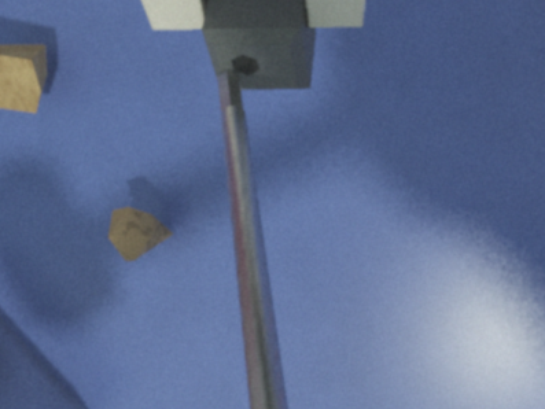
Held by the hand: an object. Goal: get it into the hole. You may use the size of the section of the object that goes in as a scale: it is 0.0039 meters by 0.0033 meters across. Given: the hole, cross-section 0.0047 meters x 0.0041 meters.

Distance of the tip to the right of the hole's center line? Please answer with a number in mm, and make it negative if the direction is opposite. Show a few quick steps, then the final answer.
Tip at (228, 79), hole at (245, 65)
Gap along the axis ≈ 0.6 mm
Pushed straight in, it lands at (229, 76)
Its miss has a component of 13.5 px to the left
Scale that way ≈ 6.33 px/mm
Offset = 13.5 / 6.33 = 2.1 mm
So: -2.1
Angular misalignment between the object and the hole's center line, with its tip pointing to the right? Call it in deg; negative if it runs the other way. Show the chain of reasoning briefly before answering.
Tip at (228, 79)
50 mm back along its center line: (258, 324)
If it were straight, that would be at (168, 376)
The difference has a component of 76.3 px to the right
At about 8.79 px/mm, that's 76.3 / 8.79 = 8.7 mm
Its tail end leans asin(8.7 / 50) = 10° that way, so its tip points to the left
So: -10
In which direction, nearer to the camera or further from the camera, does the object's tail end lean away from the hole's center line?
Nearer
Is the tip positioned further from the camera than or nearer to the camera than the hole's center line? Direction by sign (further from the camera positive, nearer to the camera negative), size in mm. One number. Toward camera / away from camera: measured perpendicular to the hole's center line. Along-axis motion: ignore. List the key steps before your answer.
Tip at (228, 79), hole at (245, 65)
Gap along the axis ≈ 0.6 mm
Pushed straight in, it lands at (229, 76)
Its miss has a component of 14.0 px further from the camera
Scale that way ≈ 4.23 px/mm
Offset = 14.0 / 4.23 = 3.3 mm
So: 3.3
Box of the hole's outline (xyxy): [231, 55, 258, 75]
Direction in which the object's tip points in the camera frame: [-0.27, -0.63, 0.73]
